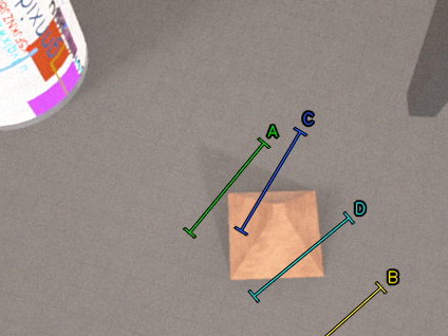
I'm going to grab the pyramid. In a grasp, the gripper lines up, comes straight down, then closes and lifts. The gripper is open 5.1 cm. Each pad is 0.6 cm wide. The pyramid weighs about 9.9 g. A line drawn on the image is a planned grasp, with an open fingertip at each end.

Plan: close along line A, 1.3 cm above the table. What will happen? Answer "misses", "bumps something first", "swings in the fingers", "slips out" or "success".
misses
